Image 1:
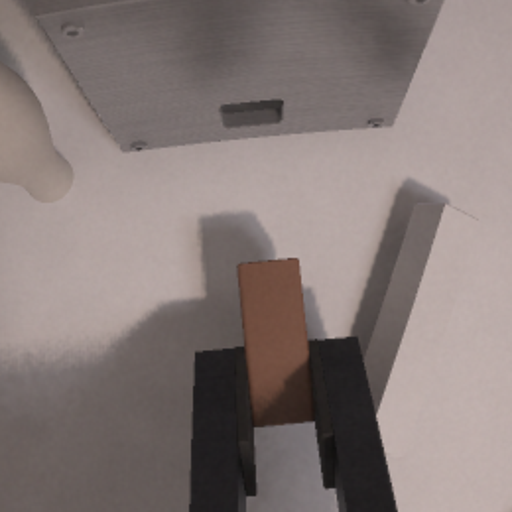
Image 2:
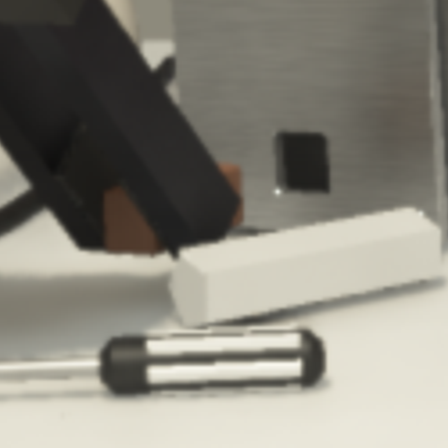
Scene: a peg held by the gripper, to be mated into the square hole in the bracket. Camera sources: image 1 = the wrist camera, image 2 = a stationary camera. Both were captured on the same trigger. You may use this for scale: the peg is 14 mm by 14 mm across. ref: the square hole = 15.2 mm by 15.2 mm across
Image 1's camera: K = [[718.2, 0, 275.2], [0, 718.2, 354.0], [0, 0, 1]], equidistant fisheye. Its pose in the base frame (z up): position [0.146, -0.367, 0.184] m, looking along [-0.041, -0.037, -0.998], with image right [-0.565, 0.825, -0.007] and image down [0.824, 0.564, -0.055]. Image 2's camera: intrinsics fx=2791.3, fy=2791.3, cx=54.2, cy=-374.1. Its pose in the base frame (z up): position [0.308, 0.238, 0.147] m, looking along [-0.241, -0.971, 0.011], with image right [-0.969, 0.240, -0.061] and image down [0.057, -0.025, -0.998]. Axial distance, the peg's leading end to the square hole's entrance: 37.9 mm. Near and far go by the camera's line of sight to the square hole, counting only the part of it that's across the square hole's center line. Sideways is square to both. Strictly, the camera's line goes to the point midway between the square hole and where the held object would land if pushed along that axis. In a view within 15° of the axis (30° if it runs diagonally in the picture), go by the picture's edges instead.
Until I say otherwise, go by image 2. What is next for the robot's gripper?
It's lined up and straight, so guide it straight in.

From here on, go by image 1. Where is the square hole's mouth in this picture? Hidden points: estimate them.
(252, 114)

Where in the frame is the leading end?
(268, 265)

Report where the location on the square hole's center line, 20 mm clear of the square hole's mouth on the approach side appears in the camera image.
(259, 192)

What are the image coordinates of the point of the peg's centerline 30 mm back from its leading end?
(281, 395)

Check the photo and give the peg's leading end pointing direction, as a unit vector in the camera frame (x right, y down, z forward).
[-0.10, -0.99, 0.06]

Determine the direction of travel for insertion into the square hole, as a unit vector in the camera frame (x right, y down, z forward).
[-0.10, -0.99, 0.06]

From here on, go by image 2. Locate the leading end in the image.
(218, 192)

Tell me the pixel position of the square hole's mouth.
(301, 163)

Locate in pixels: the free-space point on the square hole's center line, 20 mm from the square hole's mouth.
(257, 179)

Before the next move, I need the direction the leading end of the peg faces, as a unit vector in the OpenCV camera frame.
[0.59, -0.03, 0.81]

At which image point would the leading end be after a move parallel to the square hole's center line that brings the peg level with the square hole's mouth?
(302, 162)

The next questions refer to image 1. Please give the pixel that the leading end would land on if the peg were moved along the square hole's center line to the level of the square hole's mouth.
(253, 114)
